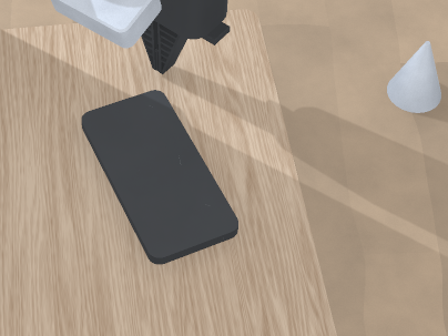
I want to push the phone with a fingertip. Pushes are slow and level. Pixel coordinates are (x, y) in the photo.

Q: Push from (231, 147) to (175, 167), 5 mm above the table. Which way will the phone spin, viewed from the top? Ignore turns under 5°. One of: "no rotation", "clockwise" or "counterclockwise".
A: no rotation

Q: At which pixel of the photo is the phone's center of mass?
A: (157, 172)

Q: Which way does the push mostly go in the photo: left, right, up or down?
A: left
